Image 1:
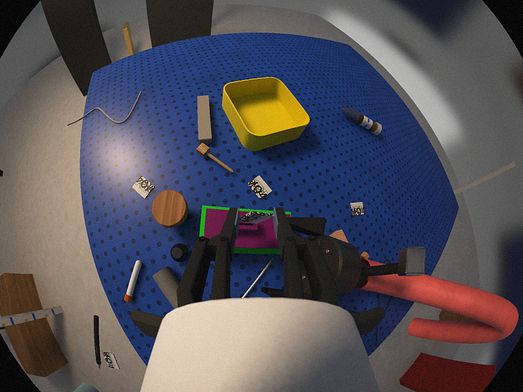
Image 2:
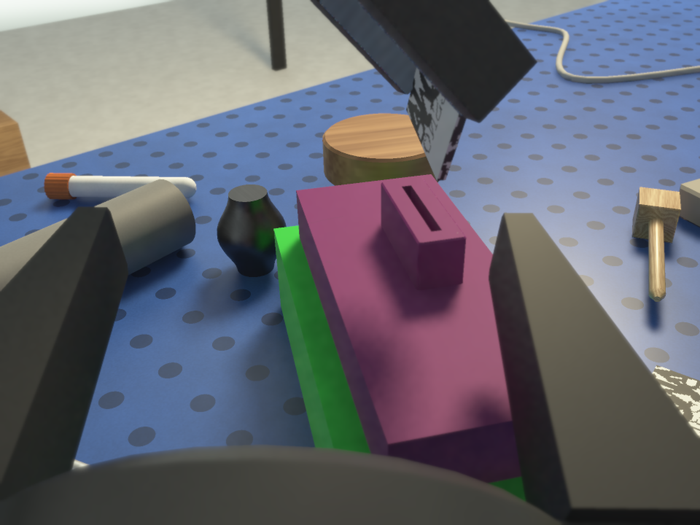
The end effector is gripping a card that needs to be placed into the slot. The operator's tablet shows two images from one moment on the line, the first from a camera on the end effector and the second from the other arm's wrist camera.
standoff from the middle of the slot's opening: 17.4 mm
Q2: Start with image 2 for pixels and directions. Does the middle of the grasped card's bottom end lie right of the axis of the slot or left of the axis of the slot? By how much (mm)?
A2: right, 0.5 mm
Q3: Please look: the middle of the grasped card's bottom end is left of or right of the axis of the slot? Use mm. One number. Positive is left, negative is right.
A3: -0.5
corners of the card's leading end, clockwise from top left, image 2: (405, 110), (414, 109), (445, 180), (436, 181)
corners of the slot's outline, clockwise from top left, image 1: (231, 222), (253, 223), (253, 225), (231, 224)
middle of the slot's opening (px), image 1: (242, 224)
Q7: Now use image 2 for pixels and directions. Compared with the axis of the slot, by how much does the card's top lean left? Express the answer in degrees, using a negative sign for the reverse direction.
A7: -10.8
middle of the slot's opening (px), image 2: (420, 207)
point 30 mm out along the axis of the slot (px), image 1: (246, 219)
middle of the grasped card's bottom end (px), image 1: (246, 221)
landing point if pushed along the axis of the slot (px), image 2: (422, 210)
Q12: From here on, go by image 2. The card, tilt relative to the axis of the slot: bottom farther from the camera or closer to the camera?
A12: farther
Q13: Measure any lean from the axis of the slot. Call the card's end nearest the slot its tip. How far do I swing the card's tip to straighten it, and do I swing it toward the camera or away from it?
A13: 18.5°, toward the camera
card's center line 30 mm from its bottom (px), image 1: (263, 214)
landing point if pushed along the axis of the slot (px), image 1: (244, 224)
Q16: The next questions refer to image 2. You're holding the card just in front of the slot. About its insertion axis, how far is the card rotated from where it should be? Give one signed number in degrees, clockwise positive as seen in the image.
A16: -2.1°
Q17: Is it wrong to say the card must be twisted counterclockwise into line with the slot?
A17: Yes
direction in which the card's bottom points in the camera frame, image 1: [-0.55, 0.32, 0.77]
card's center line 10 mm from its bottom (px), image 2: (434, 110)
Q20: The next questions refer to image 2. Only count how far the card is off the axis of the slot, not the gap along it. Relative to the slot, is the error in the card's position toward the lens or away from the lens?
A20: Toward the lens
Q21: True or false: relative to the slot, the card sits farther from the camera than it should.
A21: False
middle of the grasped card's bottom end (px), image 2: (424, 144)
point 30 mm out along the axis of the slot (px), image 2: (424, 88)
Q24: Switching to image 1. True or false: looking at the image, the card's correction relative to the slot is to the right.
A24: False
